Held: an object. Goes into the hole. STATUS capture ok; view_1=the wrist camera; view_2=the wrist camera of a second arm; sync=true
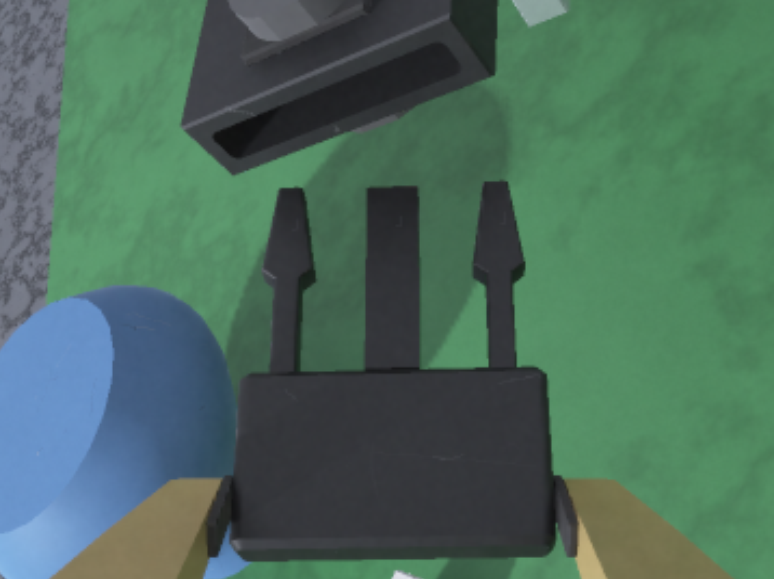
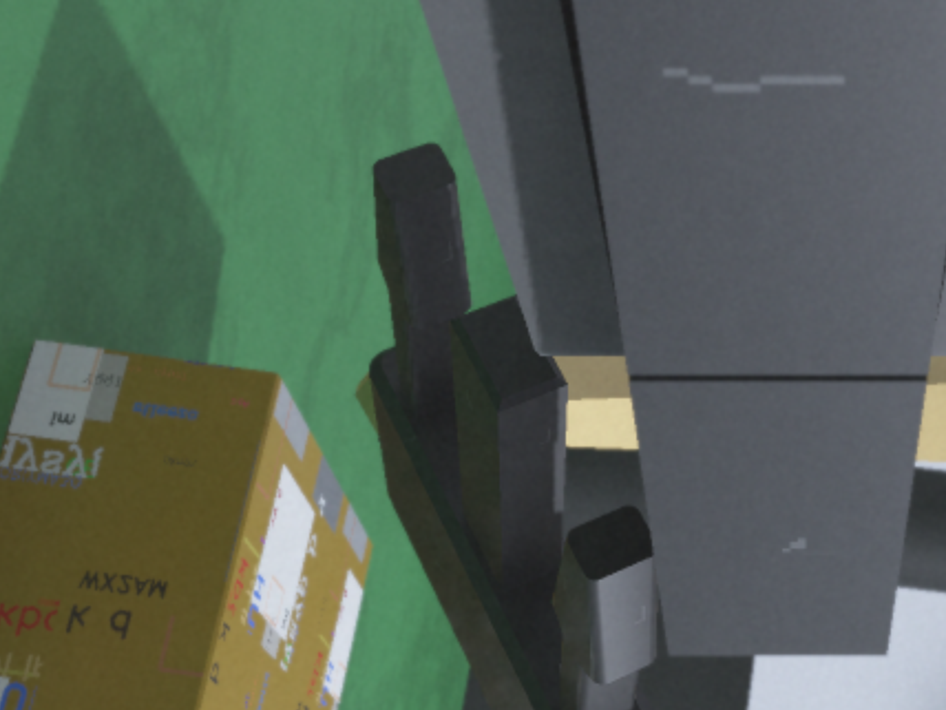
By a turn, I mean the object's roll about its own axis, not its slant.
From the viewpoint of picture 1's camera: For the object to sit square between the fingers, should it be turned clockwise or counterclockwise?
clockwise
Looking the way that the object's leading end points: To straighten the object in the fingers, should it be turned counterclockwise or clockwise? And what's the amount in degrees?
clockwise, 3.2°
